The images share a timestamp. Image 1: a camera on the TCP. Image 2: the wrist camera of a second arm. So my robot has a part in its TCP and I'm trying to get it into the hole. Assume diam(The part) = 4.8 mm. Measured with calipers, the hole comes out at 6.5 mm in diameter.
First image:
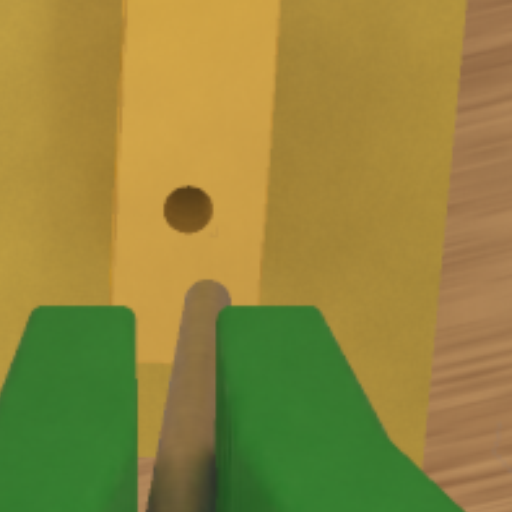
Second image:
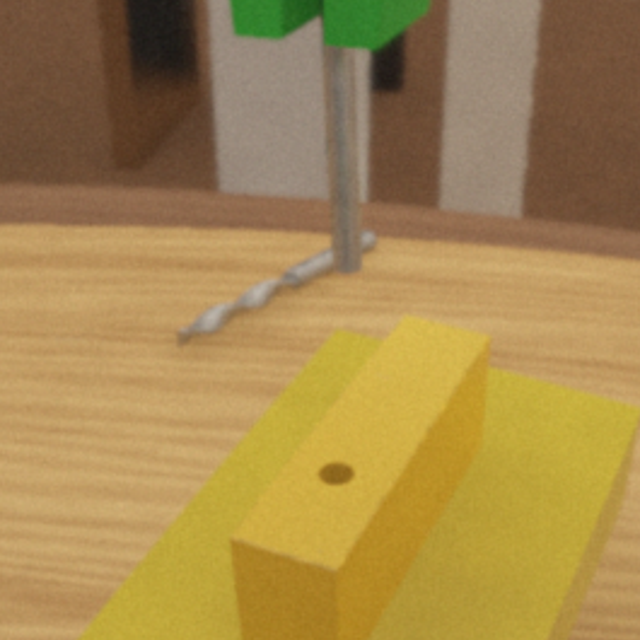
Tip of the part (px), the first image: [207, 302]
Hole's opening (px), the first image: [188, 209]
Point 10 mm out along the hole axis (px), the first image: [191, 239]
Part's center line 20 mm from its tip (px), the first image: [198, 372]
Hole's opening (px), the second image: [336, 473]
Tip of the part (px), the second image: [347, 268]
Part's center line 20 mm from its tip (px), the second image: [342, 147]
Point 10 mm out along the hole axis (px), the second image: [335, 429]
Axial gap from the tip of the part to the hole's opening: 0.0389 m
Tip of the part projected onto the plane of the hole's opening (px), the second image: [348, 457]
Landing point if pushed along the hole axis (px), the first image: [190, 172]
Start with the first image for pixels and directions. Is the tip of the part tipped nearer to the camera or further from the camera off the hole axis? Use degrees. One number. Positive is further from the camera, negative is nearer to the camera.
7.9
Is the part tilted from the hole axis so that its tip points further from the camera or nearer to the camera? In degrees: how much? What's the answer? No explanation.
Further, 7.9°
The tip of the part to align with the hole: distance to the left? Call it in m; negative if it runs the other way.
0.0009
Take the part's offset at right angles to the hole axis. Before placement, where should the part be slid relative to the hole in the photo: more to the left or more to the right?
It should be slid more to the left.
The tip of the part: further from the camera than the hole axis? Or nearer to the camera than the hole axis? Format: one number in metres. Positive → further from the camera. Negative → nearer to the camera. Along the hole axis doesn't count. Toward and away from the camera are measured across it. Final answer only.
-0.0050
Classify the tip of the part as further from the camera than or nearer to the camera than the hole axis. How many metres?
Nearer, 0.0050 m
